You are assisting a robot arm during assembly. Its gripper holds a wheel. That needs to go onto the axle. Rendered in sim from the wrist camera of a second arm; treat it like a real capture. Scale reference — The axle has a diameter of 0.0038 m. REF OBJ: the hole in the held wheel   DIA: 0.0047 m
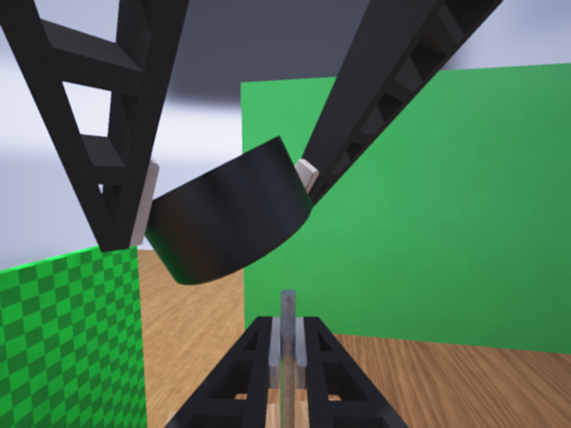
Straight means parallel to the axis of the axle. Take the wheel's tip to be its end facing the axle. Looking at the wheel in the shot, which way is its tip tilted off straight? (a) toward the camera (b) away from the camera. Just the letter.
b

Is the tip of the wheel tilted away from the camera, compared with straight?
Yes

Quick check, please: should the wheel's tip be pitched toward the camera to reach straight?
Yes

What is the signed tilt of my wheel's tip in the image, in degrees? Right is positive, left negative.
27°

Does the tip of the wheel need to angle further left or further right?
Further left

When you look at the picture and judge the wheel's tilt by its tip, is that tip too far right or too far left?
The tip is too far right.

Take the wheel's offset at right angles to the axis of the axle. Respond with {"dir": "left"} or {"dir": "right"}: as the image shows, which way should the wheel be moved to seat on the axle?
{"dir": "right"}

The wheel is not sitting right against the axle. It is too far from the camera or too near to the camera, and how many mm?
Too far from the camera, by 2.8 mm.

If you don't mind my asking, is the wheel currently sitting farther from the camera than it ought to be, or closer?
farther

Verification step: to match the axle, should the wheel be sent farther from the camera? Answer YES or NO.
NO
